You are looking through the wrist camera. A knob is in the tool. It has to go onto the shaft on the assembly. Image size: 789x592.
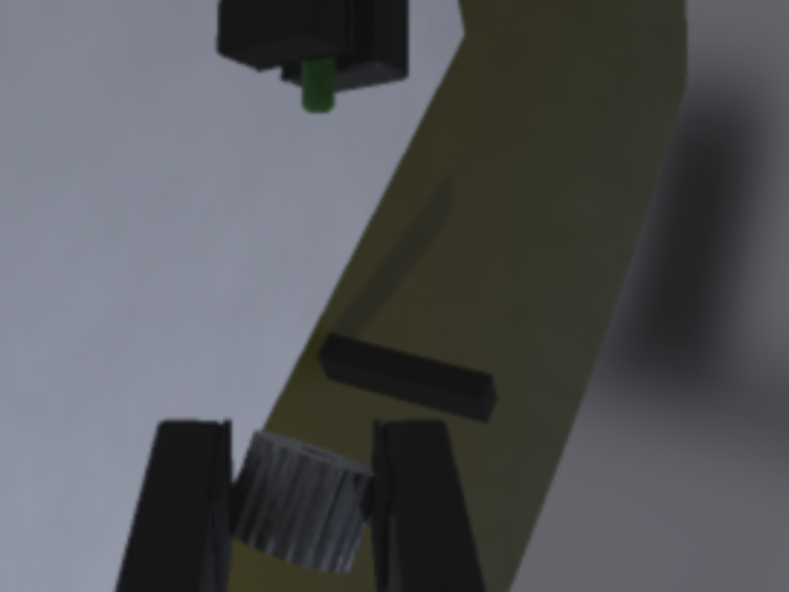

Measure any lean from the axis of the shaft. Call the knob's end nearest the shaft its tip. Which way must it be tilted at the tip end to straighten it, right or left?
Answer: left
